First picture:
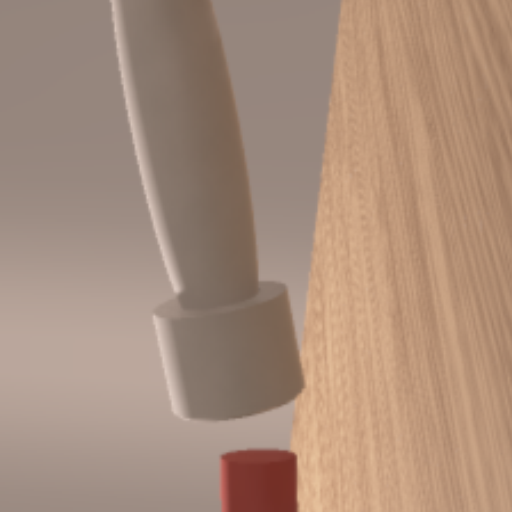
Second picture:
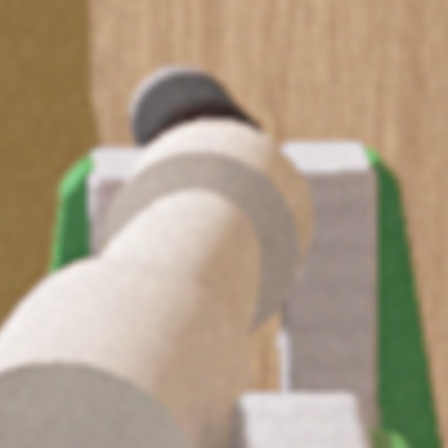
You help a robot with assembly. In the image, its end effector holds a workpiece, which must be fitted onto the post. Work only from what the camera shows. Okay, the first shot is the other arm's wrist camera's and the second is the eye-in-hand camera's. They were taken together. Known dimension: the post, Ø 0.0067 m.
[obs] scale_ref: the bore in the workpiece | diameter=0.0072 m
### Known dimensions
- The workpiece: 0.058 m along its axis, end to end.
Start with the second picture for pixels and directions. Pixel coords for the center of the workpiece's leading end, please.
(218, 215)
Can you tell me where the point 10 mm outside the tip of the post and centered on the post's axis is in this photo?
(248, 237)
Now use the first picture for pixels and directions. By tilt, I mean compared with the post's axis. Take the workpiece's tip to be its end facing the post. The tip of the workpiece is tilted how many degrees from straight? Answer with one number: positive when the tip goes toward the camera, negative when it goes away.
-7.1°
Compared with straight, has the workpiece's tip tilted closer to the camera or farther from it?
Farther from the camera.
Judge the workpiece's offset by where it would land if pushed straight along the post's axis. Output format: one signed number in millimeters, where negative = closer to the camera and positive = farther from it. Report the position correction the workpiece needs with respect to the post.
-0.9
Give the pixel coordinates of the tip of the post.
(258, 455)
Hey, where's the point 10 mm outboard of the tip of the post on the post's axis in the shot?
(255, 341)
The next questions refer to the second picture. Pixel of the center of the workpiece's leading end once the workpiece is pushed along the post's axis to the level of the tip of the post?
(215, 208)
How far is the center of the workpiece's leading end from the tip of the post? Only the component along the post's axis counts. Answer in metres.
0.0047 m
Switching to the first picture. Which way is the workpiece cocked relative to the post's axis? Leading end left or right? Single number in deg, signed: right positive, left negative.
9.4
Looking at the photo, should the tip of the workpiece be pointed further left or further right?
It should be pointed further left.
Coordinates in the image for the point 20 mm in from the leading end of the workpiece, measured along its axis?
(195, 174)
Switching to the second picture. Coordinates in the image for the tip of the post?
(240, 222)
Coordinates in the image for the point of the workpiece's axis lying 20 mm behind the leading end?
(176, 291)
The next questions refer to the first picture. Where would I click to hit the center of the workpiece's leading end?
(239, 400)
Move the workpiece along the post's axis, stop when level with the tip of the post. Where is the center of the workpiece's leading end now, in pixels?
(241, 454)
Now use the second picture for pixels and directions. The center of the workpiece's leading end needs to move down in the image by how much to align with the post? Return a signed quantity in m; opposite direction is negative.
0.0009
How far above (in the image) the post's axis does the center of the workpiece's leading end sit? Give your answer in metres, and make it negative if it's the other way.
0.0009
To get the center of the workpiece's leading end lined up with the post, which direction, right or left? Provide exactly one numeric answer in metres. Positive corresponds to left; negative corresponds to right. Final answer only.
-0.0015
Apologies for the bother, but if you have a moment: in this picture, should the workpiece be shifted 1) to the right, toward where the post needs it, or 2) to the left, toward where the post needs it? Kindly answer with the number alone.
1
